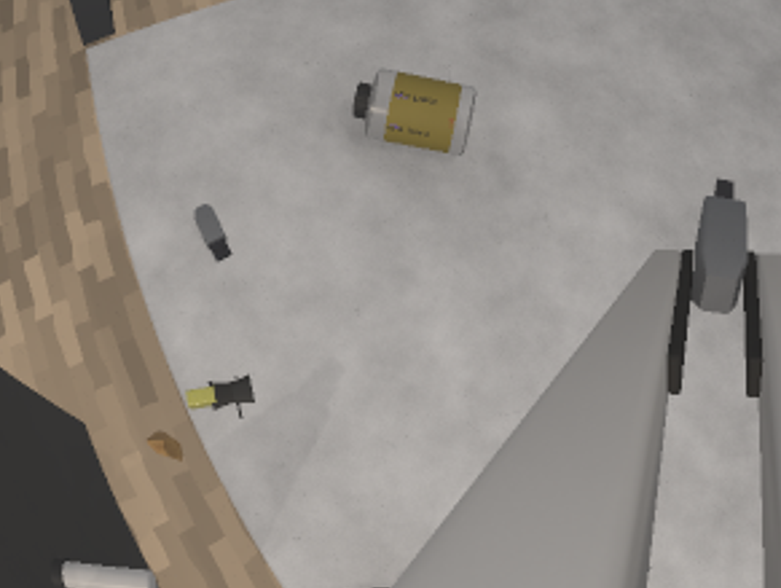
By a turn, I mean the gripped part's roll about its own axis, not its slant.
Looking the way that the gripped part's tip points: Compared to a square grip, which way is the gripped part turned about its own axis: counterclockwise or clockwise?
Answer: clockwise
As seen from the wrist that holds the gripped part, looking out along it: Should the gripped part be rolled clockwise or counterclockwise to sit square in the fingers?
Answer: counterclockwise
